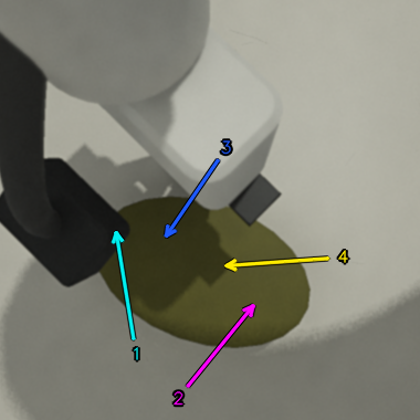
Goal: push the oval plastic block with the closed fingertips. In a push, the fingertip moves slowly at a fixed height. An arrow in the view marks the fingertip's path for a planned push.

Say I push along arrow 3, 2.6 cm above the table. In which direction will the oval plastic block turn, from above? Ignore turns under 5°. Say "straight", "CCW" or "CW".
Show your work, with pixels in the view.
The push goes from (217, 160) to (166, 235).
In the view, it goes mostly down.
The center of mass is at (204, 270).
The push's line passes left of the center of mass.
Pushing down, left of the center of mass, turns it counterclockwise.
Answer: CCW
